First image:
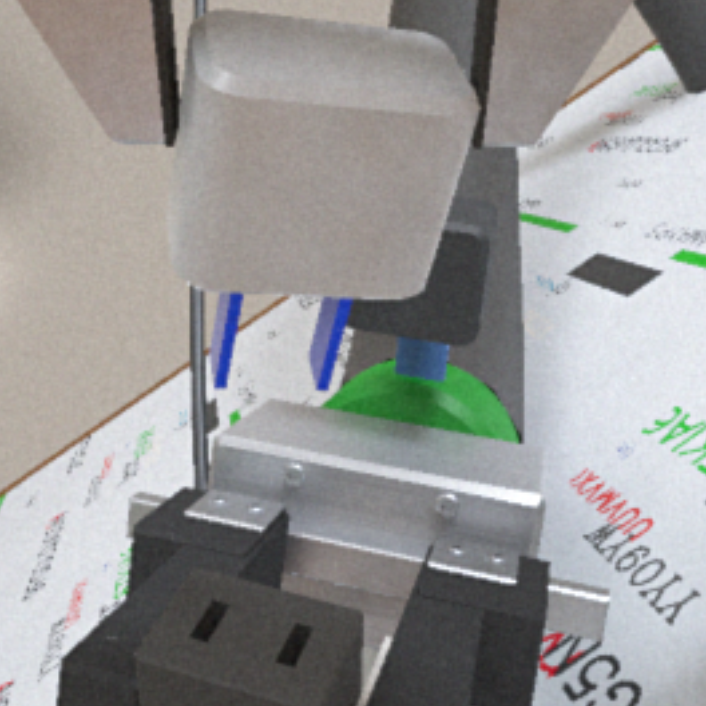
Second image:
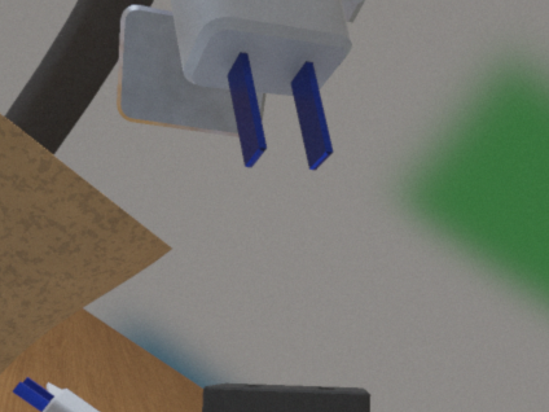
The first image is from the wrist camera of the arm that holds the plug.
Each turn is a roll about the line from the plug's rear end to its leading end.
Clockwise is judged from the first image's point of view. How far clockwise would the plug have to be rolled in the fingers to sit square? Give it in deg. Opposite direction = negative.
10
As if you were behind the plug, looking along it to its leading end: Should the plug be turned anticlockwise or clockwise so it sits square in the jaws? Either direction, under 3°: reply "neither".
clockwise
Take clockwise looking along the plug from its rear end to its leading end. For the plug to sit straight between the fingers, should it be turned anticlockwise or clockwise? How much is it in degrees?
clockwise, 10°
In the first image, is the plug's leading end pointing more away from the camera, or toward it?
away
